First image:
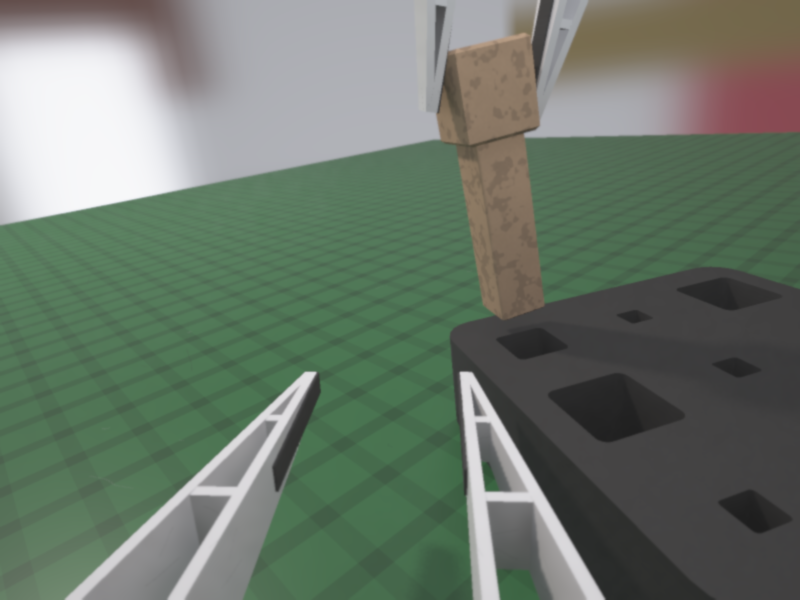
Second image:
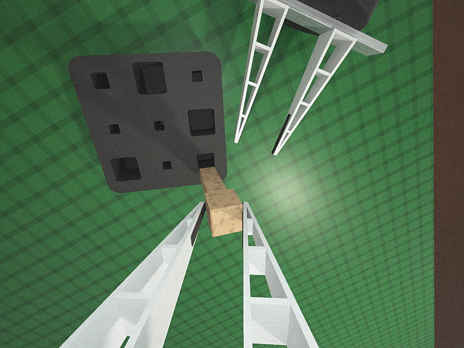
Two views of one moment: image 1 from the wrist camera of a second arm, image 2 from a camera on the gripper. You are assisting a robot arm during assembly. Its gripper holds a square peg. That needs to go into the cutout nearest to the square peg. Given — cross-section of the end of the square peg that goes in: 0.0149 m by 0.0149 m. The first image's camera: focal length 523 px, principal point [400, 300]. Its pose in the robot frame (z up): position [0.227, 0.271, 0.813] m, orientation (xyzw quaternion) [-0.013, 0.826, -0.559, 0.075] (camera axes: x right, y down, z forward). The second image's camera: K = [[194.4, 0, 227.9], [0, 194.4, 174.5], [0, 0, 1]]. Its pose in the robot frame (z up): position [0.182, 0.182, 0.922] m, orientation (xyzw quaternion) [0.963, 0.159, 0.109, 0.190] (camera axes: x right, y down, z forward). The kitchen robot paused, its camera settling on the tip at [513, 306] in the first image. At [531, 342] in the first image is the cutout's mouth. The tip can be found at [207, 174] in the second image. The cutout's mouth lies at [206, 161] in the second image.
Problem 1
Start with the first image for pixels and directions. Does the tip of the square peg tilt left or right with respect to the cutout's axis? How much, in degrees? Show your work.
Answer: Tip at [513, 306]
50 mm back along its center line: [490, 150]
If it were straight, that would be at [508, 146]
The difference has a component of 17.4 px left
At about 3.56 px/mm, that's 17.4 / 3.56 = 4.9 mm
Its rear end leans asin(4.9 / 50) = 6° that way, so its tip points right
Answer: right, 6 deg
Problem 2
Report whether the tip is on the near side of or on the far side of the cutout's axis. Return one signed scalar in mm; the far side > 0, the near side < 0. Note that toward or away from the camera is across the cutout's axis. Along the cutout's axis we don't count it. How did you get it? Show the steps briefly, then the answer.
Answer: The first image: tip at [513, 306], cutout at [531, 342]
The second image: tip at [207, 174], cutout at [206, 161]
Let g be the gap along the axis, d the offset away from the first image's camera, and s the offset to the right in the first image
s ≈ -5.2 mm
In the first image it looks 11.7 mm out along the axis: 0.89 g + 0.45 d + 0.01 s = 11.7
In the second image it looks 12.7 mm out along the axis: 0.34 g + 0.81 d - 0.48 s = 12.7
Solving: g = 8.7 mm, d = 9.0 mm
Answer: 9.0
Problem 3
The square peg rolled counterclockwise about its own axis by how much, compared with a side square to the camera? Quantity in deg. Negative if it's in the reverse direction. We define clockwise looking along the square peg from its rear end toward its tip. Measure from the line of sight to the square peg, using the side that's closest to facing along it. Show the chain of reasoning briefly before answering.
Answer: Across its tip, its midline runs from [494, 313] to [532, 300]
Square to the camera, that would run from [491, 309] to [535, 303]
So it's rolled about 25° counterclockwise
Answer: 25
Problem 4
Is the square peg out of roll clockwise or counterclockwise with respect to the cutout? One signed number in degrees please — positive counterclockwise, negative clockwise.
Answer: -1
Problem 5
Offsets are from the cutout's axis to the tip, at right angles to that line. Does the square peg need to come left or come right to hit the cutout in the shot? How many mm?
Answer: Right, 5.2 mm
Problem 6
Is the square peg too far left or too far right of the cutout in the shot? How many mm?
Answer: Left, 5.2 mm
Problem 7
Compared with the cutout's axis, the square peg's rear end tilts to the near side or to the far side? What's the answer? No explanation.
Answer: near side
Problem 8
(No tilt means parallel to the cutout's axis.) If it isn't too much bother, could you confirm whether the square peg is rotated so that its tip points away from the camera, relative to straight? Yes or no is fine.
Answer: Yes
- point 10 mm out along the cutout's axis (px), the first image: [530, 313]
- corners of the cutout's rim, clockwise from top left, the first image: [493, 338], [540, 326], [571, 347], [520, 360]
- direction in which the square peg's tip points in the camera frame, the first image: [0.21, 0.90, 0.39]
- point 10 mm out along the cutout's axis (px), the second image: [206, 165]
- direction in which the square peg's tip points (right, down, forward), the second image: [-0.26, -0.39, 0.89]
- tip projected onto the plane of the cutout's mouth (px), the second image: [207, 171]
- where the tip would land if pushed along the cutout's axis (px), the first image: [514, 330]
